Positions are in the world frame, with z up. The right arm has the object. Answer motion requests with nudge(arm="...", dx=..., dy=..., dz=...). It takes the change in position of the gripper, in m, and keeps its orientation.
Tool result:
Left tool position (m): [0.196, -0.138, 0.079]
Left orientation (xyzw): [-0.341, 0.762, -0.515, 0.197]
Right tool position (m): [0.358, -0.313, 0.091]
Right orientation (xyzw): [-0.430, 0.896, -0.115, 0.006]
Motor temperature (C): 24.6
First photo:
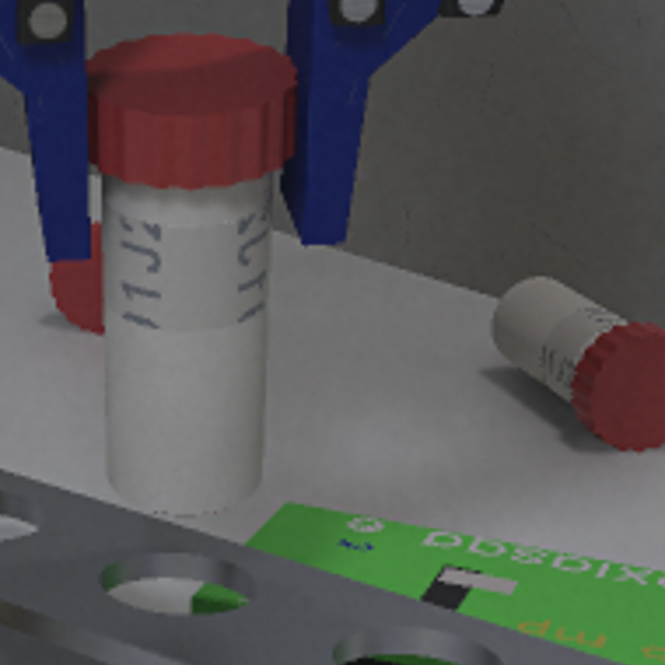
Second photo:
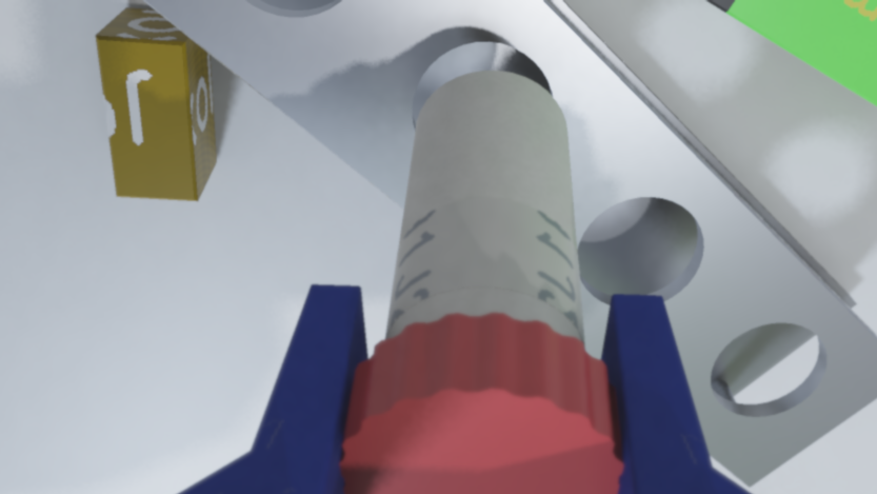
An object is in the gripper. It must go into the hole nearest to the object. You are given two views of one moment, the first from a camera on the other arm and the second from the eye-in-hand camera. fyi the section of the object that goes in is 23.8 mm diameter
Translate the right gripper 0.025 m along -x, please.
nudge(arm="right", dx=-0.025, dy=0.000, dz=0.000)

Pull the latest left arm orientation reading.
[-0.341, 0.762, -0.515, 0.197]
